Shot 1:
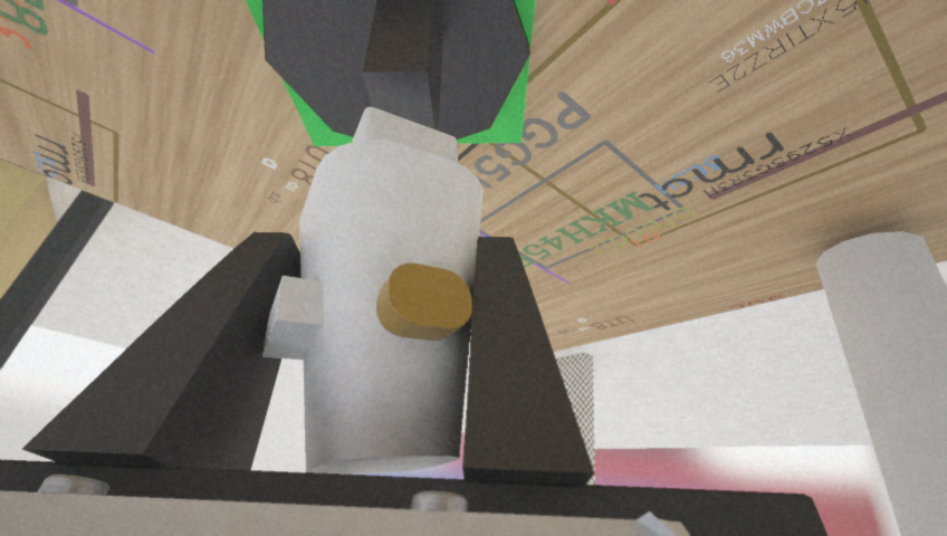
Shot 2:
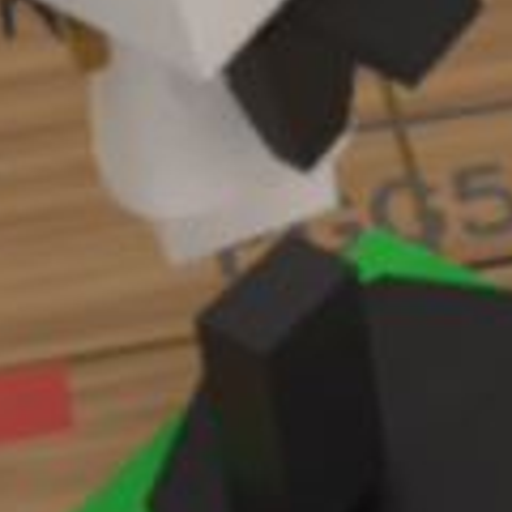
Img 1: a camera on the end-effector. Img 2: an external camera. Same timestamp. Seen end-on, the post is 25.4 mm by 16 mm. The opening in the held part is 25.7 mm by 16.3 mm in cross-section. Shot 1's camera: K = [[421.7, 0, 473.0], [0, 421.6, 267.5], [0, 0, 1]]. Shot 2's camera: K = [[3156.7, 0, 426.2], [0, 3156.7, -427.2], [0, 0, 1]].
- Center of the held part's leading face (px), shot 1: (390, 167)
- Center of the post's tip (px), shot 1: (403, 113)
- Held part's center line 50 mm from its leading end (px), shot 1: (383, 383)
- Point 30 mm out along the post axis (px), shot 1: (393, 200)
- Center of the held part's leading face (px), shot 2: (238, 202)
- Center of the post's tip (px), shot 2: (276, 290)
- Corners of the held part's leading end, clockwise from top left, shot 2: (137, 198), (302, 138), (341, 205), (172, 268)
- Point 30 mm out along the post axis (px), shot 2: (254, 158)
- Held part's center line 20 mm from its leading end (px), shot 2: (216, 107)
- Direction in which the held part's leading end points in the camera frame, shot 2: [0.15, 0.87, 0.47]
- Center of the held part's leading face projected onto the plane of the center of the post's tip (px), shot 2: (257, 309)
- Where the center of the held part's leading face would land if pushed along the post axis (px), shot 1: (399, 97)

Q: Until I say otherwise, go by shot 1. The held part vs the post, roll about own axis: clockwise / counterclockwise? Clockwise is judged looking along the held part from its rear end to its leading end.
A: Clockwise

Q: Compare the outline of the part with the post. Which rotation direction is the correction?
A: Counterclockwise

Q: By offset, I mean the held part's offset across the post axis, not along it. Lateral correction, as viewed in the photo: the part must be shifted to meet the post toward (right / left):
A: Right

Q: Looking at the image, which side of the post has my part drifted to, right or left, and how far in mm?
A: Left, 1.5 mm

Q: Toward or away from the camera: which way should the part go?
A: Away from the camera

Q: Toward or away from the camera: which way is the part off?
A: Toward the camera

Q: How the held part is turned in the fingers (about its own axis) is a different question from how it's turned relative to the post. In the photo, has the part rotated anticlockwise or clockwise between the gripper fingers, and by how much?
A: It has rotated 30° clockwise between the fingers.

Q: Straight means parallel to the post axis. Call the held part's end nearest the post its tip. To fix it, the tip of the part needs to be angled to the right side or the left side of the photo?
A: It needs to be angled to the right side.

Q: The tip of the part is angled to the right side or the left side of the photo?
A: It is angled to the left side.
